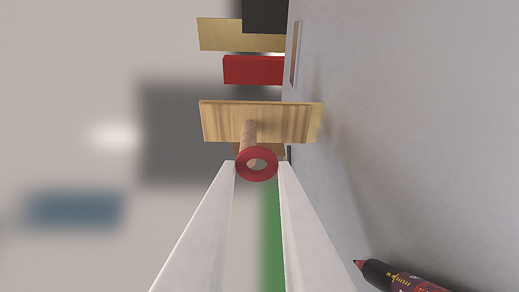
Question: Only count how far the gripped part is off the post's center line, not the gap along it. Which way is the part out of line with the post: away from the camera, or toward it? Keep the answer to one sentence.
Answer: It is out of line toward the camera.
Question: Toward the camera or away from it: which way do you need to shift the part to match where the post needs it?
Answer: Away
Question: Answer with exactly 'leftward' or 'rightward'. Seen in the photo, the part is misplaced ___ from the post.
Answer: rightward
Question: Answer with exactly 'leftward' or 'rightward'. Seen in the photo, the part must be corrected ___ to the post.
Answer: leftward
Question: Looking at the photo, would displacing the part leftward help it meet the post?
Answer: Yes
